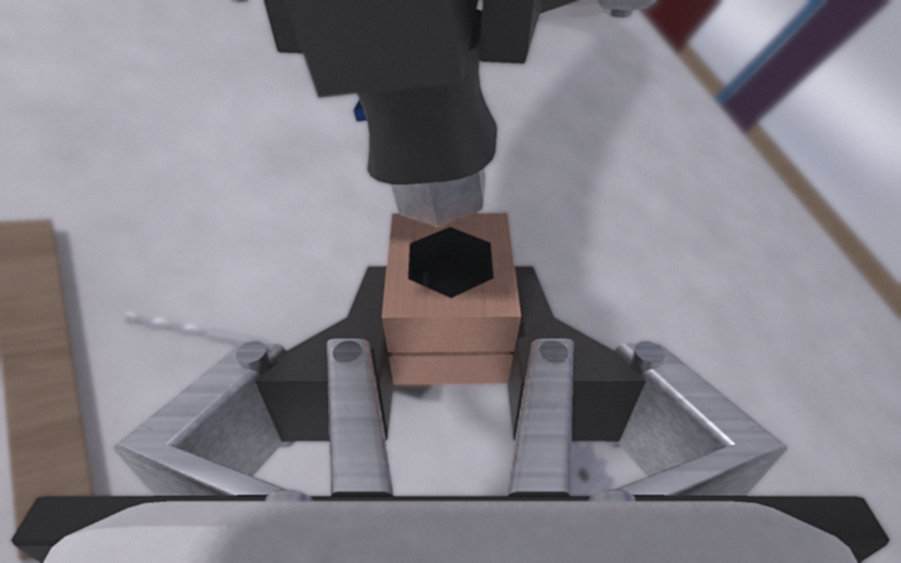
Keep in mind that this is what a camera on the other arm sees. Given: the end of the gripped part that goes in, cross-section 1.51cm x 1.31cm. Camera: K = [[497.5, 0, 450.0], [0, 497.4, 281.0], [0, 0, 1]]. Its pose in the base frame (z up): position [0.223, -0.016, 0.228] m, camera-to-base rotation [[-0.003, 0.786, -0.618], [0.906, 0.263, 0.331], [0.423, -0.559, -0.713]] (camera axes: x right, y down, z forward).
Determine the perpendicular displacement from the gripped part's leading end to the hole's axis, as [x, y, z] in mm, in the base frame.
[1.4, 1.0, 0.5]

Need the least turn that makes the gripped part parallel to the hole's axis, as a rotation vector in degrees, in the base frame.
[-9, 6, 3]

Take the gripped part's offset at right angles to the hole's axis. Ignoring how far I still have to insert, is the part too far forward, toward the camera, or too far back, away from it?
It's too far back.

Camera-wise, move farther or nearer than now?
Nearer

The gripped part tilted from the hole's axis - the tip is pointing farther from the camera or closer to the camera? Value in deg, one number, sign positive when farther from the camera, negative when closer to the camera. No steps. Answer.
-7

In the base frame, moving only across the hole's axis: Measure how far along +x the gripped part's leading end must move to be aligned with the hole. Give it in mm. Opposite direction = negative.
1.4

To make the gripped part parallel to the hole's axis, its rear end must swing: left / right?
right

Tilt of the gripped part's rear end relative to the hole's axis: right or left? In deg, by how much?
left, 9°

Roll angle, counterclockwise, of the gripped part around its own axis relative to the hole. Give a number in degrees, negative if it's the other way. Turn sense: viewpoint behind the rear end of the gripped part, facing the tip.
-6

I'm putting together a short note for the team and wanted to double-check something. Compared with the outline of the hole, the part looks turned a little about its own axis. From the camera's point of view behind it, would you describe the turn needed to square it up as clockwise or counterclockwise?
Counterclockwise

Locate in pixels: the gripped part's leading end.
(443, 199)

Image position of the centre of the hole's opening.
(450, 260)

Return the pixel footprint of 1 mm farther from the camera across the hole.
4.3

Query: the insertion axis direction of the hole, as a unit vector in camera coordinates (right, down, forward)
[0.00, 0.64, 0.77]

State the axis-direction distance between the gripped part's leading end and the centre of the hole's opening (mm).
12.7 mm

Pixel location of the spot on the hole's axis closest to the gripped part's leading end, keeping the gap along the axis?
(450, 205)

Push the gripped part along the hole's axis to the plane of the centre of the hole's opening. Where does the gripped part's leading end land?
(444, 254)
